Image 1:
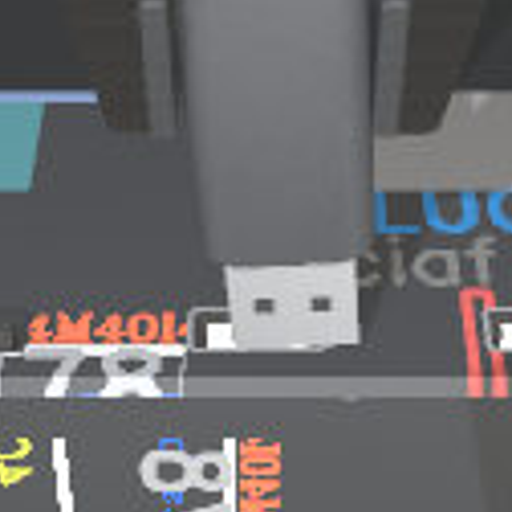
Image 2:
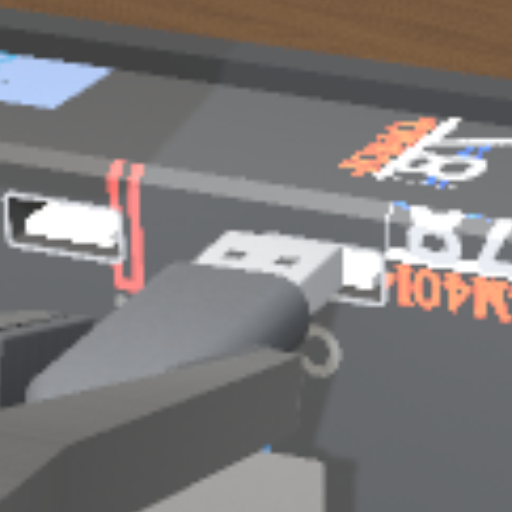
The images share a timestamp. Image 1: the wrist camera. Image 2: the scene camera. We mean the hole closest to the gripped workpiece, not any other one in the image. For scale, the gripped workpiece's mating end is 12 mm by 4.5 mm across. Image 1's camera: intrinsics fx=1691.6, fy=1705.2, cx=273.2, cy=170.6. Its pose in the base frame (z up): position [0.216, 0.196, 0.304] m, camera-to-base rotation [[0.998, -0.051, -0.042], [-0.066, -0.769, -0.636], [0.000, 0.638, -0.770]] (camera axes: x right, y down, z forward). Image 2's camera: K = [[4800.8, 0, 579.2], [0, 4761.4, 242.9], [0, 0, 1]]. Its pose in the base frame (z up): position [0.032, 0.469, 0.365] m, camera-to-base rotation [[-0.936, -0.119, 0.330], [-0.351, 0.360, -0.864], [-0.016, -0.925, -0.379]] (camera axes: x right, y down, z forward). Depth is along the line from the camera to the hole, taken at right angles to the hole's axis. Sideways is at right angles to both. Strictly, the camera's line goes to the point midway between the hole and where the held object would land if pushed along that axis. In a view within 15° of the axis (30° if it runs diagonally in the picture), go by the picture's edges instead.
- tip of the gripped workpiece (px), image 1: (296, 331)
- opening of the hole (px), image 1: (257, 329)
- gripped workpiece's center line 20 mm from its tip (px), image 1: (283, 170)
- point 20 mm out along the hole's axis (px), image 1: (255, 168)
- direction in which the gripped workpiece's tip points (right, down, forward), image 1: [0.07, 0.77, 0.64]
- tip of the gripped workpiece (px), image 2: (286, 258)
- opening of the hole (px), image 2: (323, 269)
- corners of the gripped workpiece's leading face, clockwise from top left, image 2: (228, 229), (342, 244), (344, 287), (230, 272)
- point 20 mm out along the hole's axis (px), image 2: (224, 346)
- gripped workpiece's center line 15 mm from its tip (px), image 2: (221, 316)
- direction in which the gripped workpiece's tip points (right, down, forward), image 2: [0.35, -0.36, 0.86]
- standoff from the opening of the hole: 1 mm
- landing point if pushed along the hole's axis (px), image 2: (288, 256)
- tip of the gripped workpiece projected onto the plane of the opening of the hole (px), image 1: (296, 335)

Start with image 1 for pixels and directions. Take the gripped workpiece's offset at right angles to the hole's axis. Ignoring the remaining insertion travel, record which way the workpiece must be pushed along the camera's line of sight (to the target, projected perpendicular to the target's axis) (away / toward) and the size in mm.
Away, 1 mm

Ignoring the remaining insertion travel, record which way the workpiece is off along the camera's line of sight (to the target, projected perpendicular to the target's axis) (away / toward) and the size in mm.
Toward, 1 mm

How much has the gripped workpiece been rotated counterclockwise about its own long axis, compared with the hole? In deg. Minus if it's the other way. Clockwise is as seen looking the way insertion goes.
0.0

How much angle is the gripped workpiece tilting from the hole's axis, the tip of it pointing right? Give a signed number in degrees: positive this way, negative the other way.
+3.8

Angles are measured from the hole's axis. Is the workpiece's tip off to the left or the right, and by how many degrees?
The right, 3.8°

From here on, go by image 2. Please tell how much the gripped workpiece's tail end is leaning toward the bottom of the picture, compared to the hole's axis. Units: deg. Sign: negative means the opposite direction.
+2.4

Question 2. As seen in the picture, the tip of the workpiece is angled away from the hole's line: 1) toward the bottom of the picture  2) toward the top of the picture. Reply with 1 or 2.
2

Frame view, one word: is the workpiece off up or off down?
up

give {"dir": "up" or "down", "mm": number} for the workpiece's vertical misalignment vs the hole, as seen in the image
{"dir": "up", "mm": 3}
